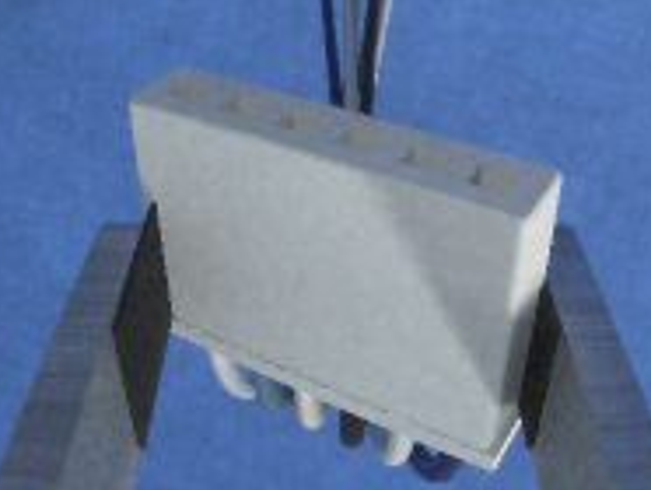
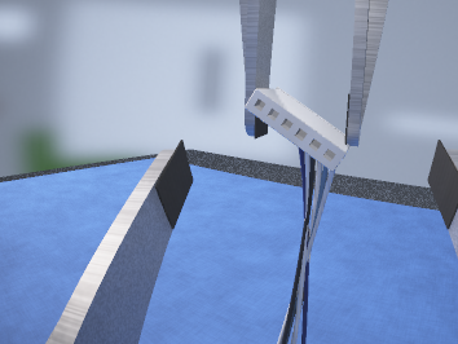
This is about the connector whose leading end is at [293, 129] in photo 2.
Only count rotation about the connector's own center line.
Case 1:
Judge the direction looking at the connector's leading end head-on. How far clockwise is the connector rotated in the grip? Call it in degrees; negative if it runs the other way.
31
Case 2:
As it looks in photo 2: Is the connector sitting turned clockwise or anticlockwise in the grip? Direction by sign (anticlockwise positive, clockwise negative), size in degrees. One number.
-31
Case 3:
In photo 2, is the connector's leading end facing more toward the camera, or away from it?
toward
